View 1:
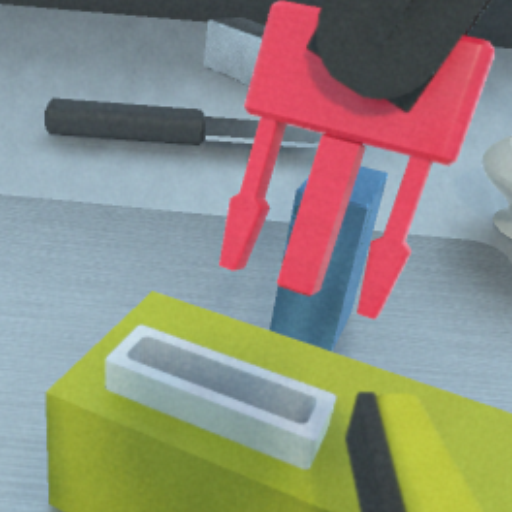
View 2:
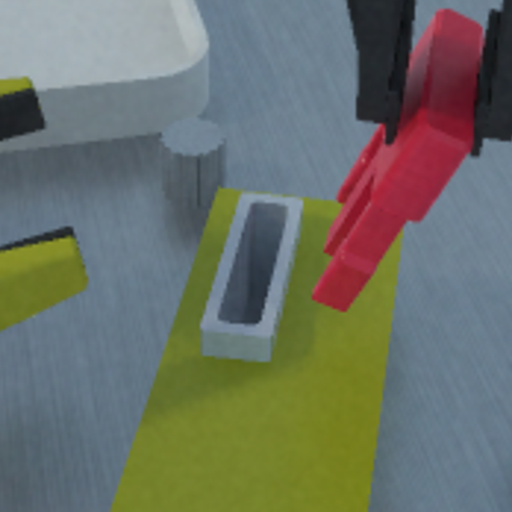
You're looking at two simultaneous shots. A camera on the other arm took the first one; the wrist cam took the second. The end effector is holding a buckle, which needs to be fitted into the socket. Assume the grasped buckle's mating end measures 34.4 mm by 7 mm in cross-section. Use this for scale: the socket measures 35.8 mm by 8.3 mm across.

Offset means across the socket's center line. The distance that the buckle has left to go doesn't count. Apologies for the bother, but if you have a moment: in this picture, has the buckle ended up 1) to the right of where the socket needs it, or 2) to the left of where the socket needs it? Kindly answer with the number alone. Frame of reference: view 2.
1

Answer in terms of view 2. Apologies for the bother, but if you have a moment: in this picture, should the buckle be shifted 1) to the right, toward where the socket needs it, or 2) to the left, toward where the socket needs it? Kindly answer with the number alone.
2

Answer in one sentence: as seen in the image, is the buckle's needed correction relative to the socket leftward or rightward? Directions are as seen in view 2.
Its needed correction is leftward.

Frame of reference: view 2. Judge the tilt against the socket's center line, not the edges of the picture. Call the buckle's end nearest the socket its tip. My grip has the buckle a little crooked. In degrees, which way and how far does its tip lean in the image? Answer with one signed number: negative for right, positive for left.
20.1°

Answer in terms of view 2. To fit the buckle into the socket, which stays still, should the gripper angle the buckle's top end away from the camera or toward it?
Angle the top end 3.8 degrees away from the camera.

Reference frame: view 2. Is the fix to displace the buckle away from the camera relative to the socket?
Yes

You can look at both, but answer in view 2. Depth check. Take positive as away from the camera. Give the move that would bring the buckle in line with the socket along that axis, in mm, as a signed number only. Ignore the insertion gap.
+9

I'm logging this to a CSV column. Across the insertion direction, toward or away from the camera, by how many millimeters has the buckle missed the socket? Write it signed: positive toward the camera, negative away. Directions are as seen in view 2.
9
